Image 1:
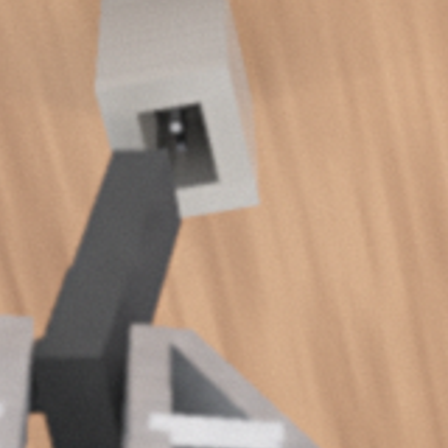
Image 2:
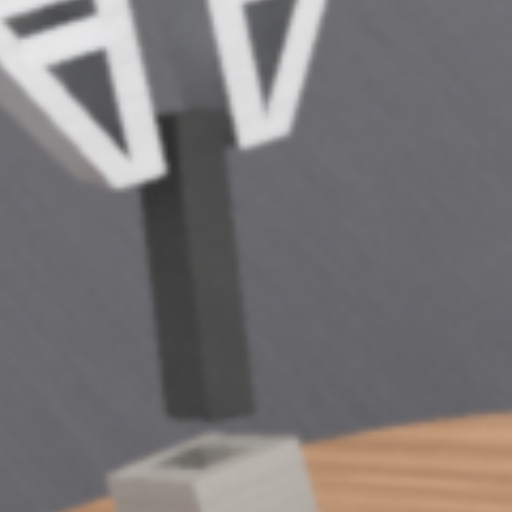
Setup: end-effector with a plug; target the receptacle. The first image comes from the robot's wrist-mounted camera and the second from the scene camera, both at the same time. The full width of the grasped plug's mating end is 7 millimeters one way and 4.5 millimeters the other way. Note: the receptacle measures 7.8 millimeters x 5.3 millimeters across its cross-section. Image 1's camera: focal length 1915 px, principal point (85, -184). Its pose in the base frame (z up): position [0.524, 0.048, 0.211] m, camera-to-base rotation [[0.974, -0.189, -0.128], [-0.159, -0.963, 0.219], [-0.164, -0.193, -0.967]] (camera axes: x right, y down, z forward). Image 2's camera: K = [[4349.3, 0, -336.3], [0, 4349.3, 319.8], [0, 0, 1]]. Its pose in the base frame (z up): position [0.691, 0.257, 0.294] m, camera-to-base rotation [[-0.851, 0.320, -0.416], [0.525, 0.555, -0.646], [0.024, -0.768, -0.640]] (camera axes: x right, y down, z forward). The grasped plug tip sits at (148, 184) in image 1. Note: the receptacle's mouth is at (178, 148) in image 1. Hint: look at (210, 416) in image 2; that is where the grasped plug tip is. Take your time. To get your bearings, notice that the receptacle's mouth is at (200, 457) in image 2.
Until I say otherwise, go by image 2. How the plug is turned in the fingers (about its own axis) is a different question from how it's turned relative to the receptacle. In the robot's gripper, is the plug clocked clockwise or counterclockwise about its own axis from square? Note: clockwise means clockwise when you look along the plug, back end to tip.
Counterclockwise
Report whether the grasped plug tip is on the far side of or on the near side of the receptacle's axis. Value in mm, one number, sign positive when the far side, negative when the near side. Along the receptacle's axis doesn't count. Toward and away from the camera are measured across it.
2.4
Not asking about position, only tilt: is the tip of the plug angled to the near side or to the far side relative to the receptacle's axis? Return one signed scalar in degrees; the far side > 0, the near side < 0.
-5
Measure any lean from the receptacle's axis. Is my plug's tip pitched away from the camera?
No.
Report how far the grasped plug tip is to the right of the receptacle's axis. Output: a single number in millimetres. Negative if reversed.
1.7
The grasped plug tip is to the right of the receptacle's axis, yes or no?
Yes
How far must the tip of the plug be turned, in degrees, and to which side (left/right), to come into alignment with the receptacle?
9 degrees, right
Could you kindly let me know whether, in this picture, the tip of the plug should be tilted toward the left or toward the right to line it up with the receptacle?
The tip should be tilted toward the right.
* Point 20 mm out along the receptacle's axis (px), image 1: (179, 305)
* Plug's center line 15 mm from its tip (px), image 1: (108, 306)
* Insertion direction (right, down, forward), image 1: [0.04, -0.40, 0.92]
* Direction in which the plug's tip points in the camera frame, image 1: [0.22, -0.43, 0.88]
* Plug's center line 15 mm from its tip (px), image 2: (190, 237)
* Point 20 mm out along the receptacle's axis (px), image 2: (135, 227)
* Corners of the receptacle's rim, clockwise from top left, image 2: (149, 466), (200, 445), (252, 448), (201, 469)
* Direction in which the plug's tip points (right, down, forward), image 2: [0.12, 0.99, 0.07]
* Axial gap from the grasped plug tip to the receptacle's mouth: 2.6 mm
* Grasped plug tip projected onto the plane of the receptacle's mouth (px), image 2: (218, 445)
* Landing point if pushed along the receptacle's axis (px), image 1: (148, 165)
